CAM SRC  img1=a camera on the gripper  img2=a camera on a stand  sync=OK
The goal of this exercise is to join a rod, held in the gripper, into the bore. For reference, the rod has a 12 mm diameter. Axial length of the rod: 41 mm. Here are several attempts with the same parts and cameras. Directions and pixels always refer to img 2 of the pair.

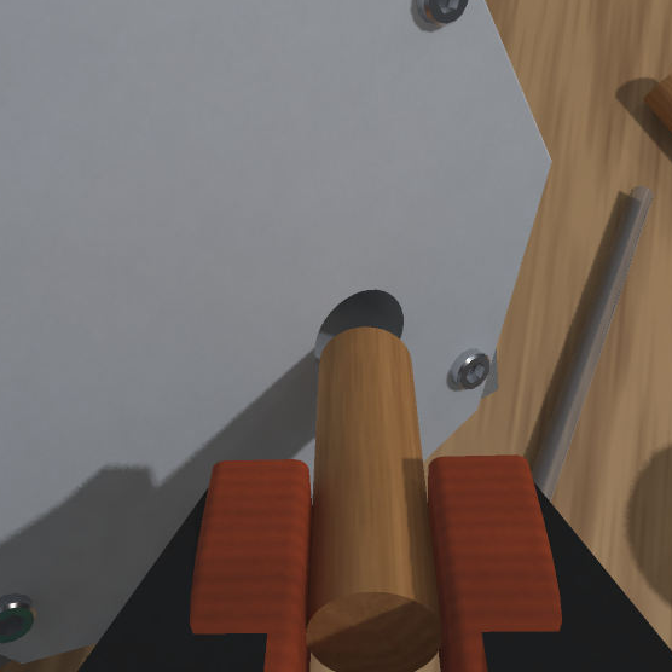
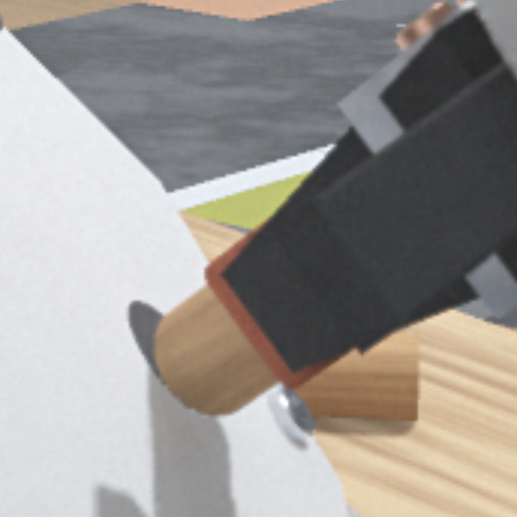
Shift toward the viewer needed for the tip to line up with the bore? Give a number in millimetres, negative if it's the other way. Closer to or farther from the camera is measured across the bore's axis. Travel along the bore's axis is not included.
-1.4
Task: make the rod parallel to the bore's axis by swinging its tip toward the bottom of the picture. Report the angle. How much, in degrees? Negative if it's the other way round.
0
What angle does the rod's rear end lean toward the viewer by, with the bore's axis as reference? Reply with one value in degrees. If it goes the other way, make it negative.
32
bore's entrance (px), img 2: (172, 358)
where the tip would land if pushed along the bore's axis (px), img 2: (180, 377)

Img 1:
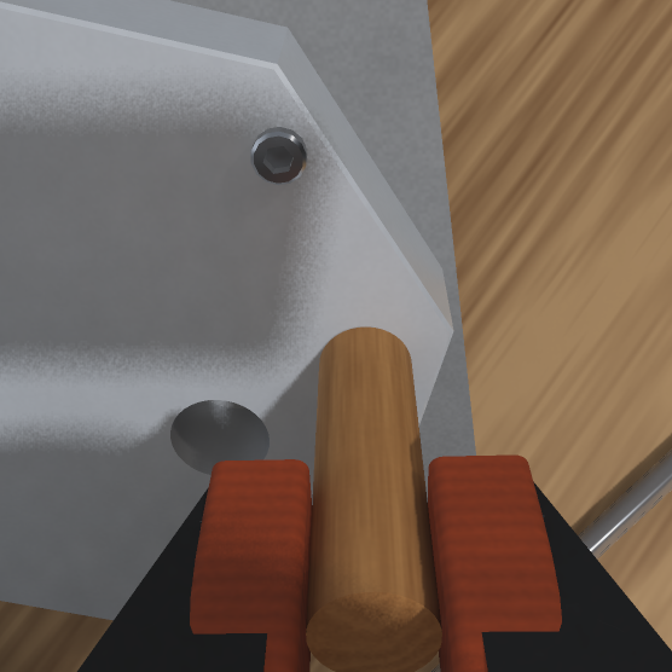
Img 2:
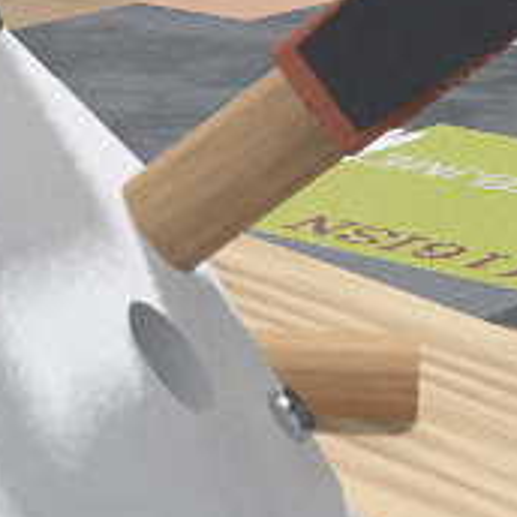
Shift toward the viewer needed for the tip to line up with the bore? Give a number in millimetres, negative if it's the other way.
20.7
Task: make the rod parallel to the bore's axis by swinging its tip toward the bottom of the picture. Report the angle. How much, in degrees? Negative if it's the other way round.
0
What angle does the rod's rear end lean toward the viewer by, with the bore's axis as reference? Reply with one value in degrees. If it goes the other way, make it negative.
0
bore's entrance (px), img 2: (172, 358)
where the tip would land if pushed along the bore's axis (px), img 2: (156, 227)

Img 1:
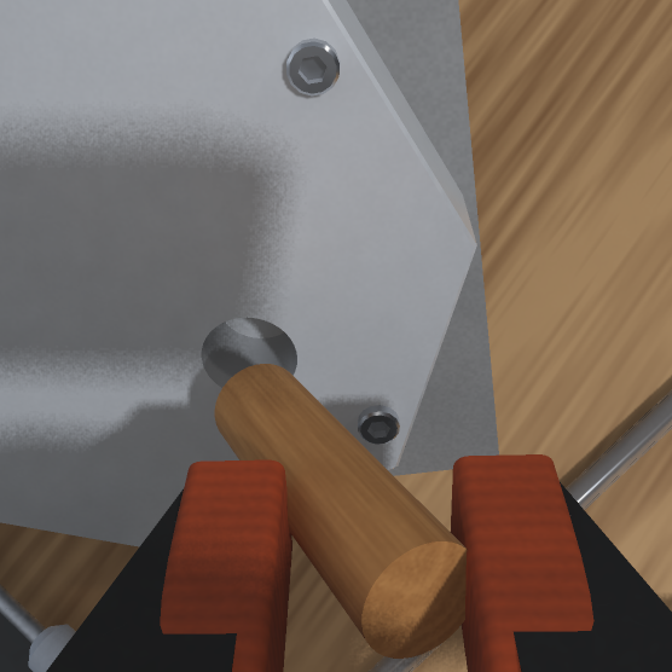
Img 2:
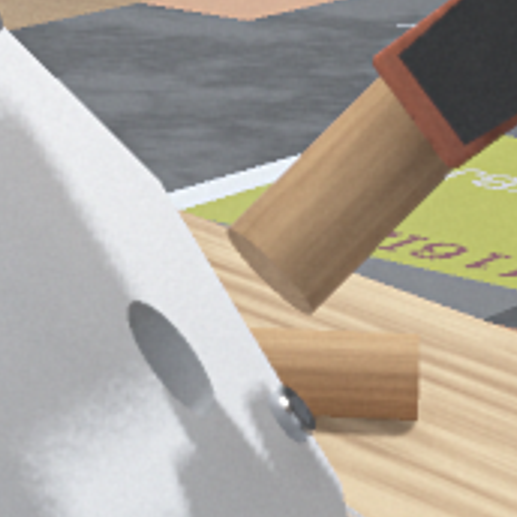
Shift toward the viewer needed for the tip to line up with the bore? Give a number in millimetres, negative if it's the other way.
2.6
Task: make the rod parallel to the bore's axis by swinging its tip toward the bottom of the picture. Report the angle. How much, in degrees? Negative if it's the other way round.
-9
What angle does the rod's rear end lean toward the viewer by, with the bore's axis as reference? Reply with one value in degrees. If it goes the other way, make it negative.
-27
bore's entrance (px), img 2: (172, 358)
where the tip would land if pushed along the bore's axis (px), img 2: (172, 343)

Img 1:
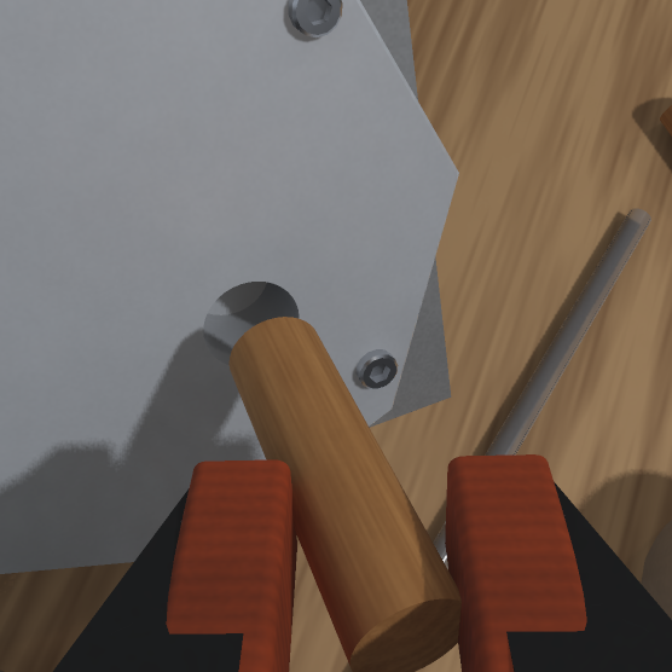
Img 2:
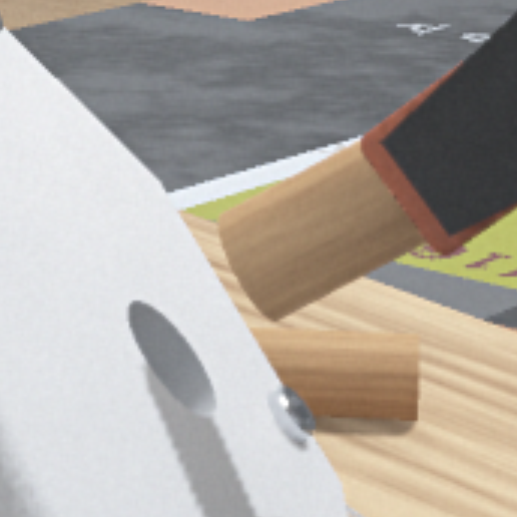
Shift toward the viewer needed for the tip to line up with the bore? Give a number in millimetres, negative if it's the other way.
0.0
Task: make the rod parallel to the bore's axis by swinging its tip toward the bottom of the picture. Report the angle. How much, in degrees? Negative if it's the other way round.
8
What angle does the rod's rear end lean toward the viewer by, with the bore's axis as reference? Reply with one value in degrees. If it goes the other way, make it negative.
-1
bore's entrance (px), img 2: (172, 358)
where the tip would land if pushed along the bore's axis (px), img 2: (156, 335)

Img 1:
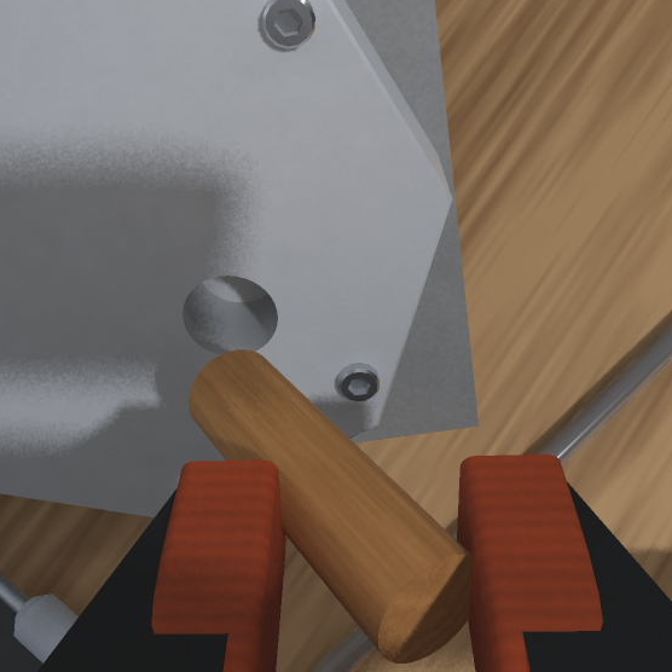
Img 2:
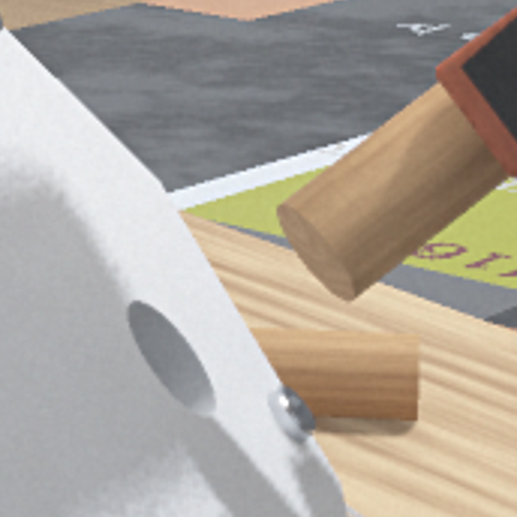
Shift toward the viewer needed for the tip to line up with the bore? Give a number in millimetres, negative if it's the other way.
1.9
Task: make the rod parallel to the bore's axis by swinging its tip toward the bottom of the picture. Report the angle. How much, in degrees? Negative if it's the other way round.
-2
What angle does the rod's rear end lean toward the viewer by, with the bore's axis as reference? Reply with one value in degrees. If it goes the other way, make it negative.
-31
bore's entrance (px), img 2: (172, 358)
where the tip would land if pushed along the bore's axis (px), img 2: (176, 354)
